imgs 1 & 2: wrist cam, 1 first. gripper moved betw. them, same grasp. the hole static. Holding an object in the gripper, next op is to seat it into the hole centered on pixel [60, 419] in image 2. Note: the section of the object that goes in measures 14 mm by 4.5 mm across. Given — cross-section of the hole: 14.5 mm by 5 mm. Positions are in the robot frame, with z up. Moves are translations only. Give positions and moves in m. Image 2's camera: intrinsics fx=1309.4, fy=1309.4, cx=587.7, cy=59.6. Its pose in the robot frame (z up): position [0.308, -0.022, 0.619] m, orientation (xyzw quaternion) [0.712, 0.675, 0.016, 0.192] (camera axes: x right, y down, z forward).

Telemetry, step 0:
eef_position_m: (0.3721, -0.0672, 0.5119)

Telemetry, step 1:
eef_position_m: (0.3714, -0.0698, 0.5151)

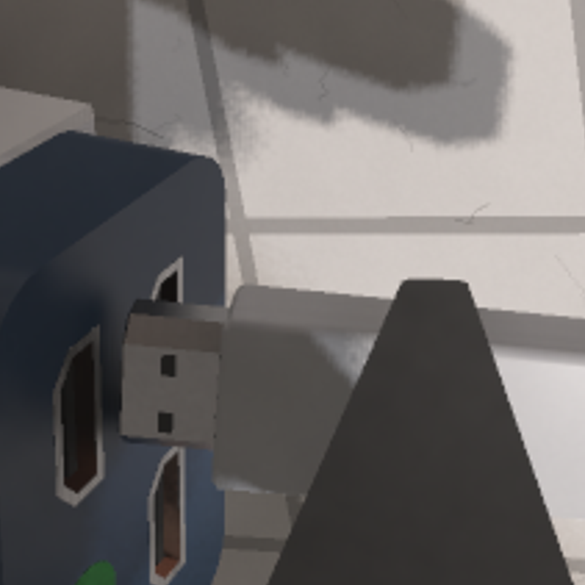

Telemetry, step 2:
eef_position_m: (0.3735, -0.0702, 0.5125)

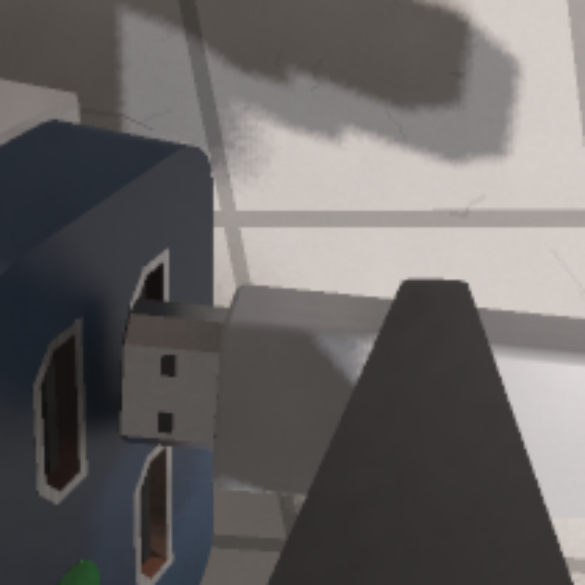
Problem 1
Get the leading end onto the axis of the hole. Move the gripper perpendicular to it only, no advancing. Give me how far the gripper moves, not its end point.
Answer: (0.0000, 0.0000, 0.0078)
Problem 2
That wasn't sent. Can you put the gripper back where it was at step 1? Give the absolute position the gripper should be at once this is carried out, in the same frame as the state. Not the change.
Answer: (0.3714, -0.0698, 0.5151)
